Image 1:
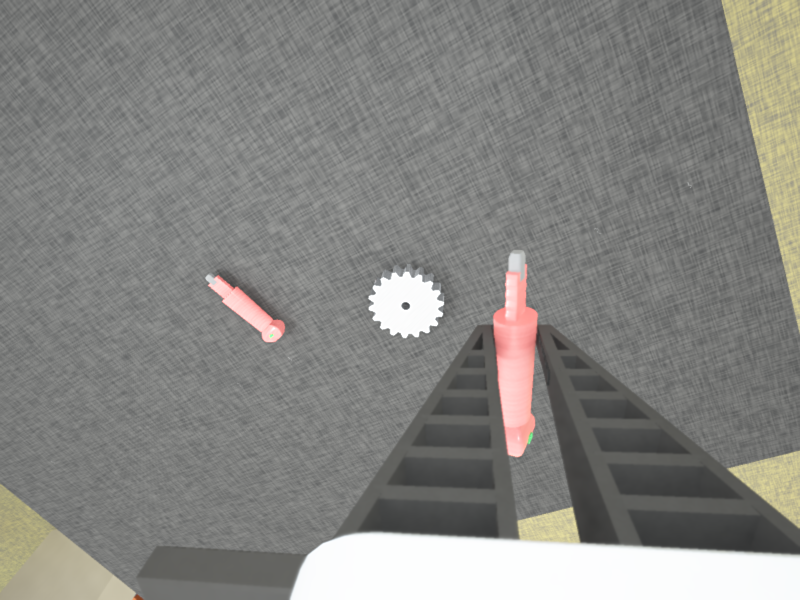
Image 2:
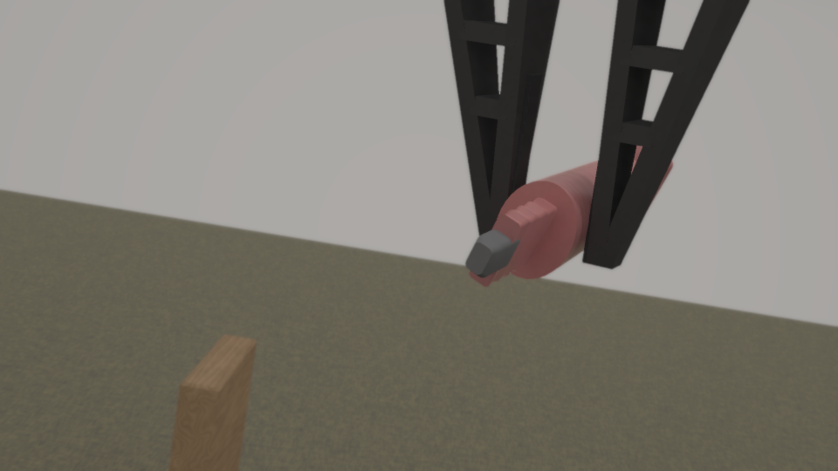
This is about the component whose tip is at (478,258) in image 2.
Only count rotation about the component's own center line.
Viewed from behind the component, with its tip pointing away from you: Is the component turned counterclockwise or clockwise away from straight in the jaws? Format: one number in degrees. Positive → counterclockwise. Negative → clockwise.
21
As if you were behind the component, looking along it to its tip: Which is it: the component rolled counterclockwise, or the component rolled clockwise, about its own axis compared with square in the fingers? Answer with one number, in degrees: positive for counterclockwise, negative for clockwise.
21
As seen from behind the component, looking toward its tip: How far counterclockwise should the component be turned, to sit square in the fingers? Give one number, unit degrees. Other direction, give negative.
-21
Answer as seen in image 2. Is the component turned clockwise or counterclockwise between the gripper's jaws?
Clockwise
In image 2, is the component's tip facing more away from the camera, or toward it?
Toward
